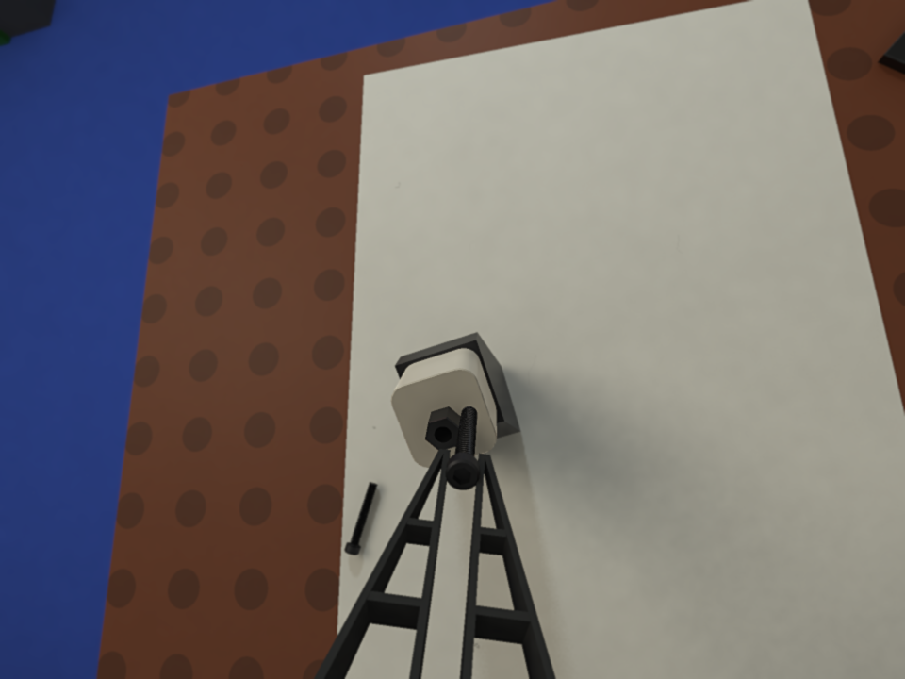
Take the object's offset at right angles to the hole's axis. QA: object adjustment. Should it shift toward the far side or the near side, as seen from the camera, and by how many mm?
Far side, 10.6 mm

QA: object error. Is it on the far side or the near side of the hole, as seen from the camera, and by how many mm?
Near side, 10.6 mm

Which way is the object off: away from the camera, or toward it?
toward

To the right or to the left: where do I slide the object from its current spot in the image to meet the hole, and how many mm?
To the left, 6.9 mm

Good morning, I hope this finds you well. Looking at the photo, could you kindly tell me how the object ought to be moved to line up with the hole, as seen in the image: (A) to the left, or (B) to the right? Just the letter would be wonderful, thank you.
A

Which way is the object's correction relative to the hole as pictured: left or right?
Left
